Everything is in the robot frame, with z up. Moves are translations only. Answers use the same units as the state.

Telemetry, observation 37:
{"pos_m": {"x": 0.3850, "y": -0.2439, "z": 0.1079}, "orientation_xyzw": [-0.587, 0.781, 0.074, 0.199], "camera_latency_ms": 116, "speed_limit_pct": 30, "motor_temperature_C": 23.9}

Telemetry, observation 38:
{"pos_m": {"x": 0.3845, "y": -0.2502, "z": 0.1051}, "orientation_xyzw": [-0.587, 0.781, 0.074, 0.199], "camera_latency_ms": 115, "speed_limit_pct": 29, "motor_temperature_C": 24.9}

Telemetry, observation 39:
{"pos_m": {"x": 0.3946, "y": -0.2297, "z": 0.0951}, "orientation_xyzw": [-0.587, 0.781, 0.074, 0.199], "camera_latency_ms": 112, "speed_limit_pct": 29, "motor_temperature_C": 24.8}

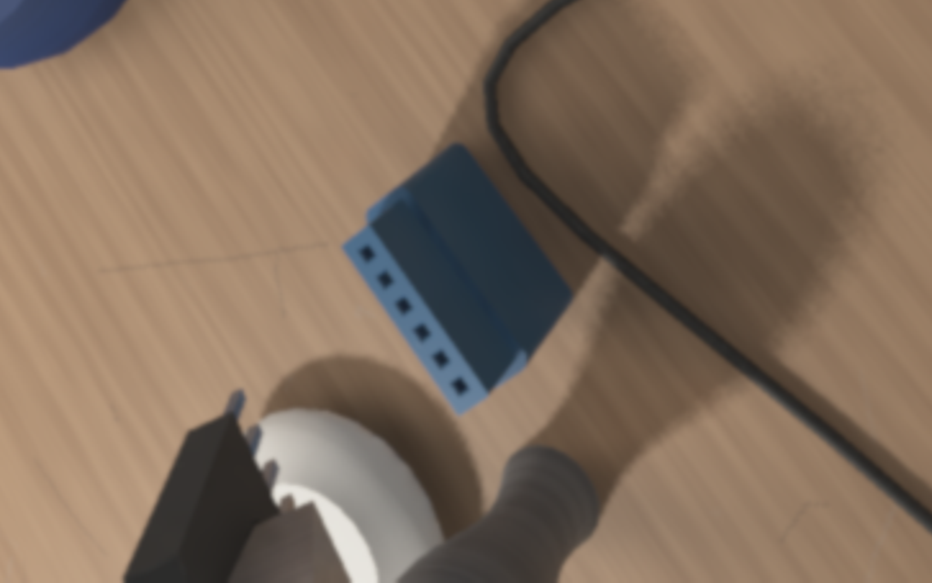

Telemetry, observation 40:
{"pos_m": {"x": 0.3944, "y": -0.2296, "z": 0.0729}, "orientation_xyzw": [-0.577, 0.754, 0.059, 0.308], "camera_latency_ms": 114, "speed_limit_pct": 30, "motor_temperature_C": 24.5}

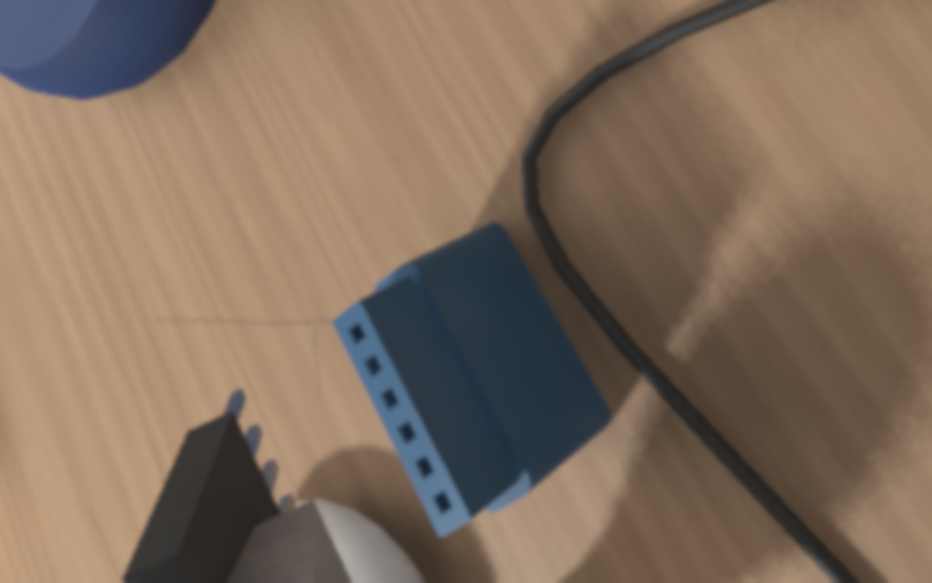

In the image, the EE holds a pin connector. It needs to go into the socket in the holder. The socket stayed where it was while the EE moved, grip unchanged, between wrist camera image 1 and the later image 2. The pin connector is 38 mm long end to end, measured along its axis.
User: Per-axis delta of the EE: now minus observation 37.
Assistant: {"x": 0.0094, "y": 0.0143, "z": -0.0350}
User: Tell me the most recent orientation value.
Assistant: [-0.577, 0.754, 0.059, 0.308]
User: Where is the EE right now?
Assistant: {"x": 0.3944, "y": -0.2296, "z": 0.0729}
